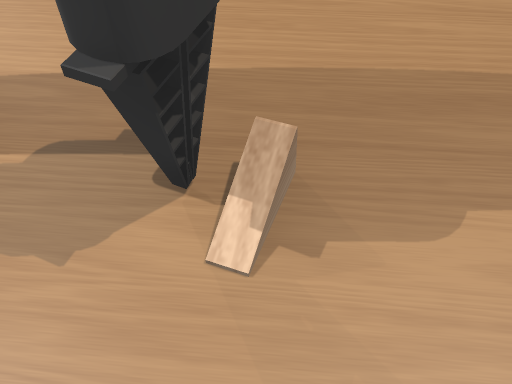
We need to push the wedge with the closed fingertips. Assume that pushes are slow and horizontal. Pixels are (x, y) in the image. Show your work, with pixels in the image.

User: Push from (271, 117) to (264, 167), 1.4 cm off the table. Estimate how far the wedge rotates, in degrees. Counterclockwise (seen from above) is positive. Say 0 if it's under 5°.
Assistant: Center of mass: (259, 186)
Looking along the push, its line passes 0.1 cm left of the center of mass.
That leaves almost no lever to turn it.
Answer: 0
